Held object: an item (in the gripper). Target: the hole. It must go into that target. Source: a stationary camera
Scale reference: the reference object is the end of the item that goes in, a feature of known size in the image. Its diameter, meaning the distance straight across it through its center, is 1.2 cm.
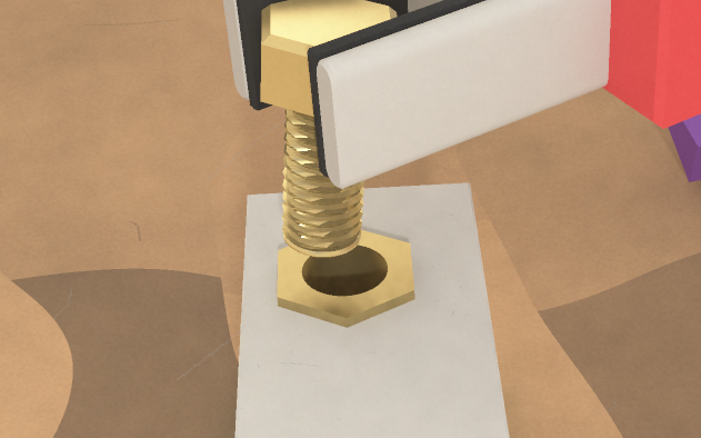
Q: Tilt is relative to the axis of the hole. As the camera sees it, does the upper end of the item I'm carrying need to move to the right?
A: No

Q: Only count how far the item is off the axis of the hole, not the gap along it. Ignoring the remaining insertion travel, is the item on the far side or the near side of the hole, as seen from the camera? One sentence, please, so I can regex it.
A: It is on the near side.

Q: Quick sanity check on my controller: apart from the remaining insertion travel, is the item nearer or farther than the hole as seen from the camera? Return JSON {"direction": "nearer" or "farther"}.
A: {"direction": "nearer"}

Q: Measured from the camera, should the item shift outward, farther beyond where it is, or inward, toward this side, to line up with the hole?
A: Outward

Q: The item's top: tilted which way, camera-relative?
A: Away from the camera.

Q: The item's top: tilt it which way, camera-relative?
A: Toward the camera.

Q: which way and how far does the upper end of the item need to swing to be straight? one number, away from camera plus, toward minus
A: -3°

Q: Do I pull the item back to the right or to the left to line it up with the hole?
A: right

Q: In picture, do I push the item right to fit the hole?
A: Yes

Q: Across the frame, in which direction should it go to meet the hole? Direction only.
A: right
